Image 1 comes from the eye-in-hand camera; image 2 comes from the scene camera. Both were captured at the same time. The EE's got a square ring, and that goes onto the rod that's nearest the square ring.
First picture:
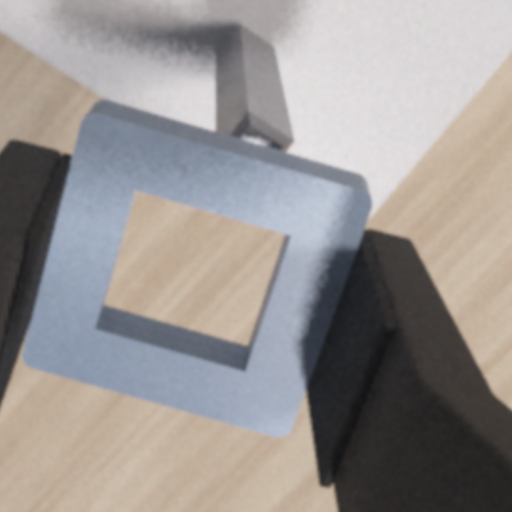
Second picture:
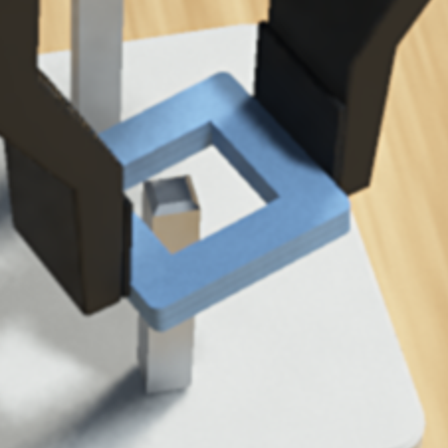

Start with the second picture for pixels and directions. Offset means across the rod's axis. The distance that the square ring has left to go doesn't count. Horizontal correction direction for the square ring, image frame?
left

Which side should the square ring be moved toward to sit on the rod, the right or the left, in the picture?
left

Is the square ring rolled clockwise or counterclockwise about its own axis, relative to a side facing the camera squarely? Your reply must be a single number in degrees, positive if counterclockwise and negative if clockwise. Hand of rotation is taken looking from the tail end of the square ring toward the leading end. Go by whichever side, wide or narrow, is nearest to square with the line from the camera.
29

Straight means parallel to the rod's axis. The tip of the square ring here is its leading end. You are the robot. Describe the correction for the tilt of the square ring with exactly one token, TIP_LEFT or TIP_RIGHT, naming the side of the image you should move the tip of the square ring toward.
TIP_LEFT

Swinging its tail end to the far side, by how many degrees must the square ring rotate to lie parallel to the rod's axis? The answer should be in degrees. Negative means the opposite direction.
1

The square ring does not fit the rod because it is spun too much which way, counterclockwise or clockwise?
counterclockwise

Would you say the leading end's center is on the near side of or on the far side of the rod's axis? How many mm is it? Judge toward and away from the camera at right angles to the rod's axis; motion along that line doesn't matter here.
near side, 12 mm

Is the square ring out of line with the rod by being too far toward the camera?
Yes
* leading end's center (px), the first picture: (195, 260)
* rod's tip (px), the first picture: (255, 151)
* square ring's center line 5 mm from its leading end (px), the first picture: (191, 281)
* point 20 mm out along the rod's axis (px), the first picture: (262, 227)
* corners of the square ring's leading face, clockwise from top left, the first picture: (95, 95), (372, 176), (287, 411), (32, 339)
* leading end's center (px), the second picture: (193, 211)
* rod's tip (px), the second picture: (172, 190)
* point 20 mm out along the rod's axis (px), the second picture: (176, 95)
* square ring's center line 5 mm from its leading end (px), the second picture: (191, 188)
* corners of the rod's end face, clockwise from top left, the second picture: (151, 180), (185, 175), (192, 200), (158, 205)
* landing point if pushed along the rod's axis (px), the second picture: (191, 252)
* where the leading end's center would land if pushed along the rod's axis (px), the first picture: (197, 225)

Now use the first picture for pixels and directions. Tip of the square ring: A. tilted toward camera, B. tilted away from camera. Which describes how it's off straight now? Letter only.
B
